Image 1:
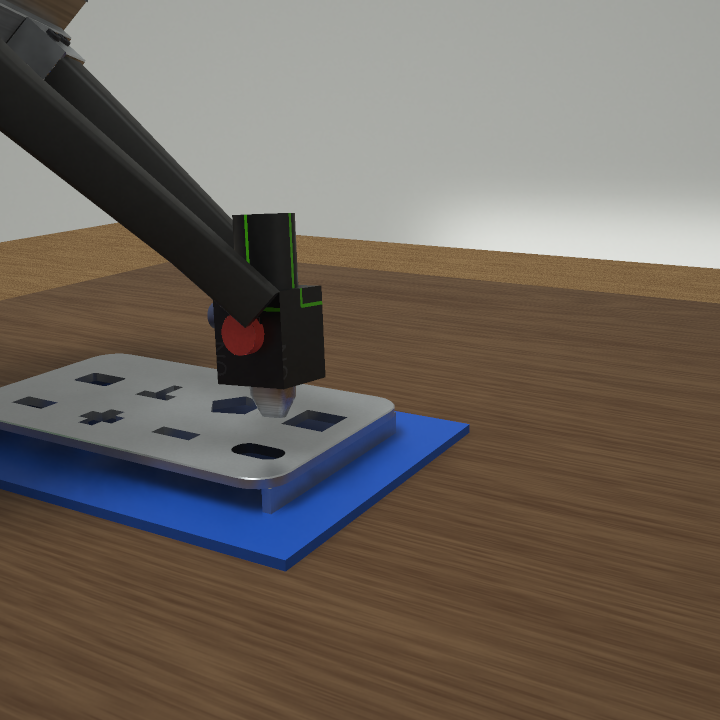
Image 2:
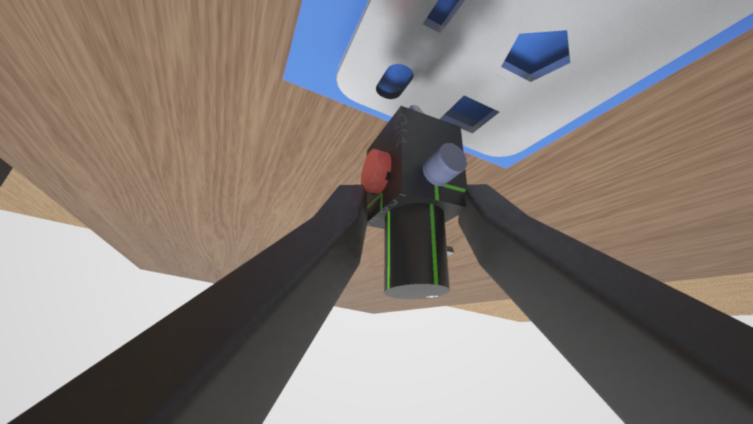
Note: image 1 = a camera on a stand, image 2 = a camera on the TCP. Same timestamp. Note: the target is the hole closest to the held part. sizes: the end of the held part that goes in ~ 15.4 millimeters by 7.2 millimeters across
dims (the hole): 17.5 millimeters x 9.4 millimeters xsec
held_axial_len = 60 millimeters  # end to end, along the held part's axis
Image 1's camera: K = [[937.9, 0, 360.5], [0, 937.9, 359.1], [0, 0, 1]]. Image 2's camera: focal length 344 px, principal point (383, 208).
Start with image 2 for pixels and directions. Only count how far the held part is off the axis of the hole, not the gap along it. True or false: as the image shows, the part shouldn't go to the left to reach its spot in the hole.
False
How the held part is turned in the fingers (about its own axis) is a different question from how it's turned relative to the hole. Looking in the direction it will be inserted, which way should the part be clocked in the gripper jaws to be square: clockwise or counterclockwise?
Counterclockwise
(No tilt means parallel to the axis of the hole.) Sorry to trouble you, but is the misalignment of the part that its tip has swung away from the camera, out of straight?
Yes
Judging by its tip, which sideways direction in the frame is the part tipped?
Left
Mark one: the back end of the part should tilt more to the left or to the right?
left
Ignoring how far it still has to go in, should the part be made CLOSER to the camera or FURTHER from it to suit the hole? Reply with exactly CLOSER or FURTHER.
CLOSER
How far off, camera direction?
3.5 mm too far from the camera.
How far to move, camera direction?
3.5 mm toward the camera.
